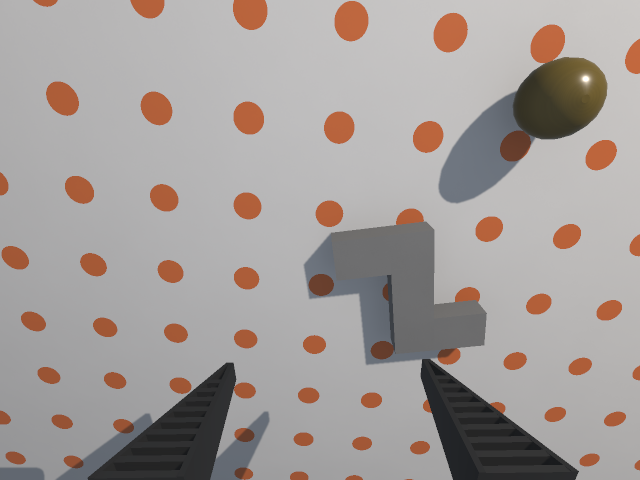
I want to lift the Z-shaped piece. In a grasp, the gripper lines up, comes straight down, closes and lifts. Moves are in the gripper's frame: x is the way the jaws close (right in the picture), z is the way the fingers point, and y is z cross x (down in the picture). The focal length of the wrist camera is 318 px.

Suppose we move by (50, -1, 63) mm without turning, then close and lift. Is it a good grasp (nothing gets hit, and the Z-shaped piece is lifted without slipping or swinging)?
Yes.

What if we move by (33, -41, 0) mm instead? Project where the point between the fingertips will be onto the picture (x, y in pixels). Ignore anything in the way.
(413, 282)

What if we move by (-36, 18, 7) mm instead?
(251, 388)

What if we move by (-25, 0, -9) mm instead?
(265, 387)

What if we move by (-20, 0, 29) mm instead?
(288, 327)

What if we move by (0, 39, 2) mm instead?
(329, 429)

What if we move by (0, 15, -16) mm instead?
(329, 430)

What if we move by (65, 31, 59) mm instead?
(429, 334)
